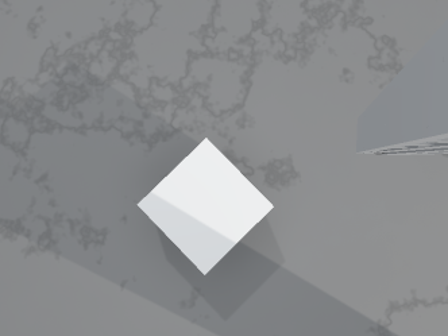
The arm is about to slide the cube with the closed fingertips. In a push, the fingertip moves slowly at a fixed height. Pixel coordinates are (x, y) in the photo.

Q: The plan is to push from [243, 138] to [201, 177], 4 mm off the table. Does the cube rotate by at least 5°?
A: Yes.
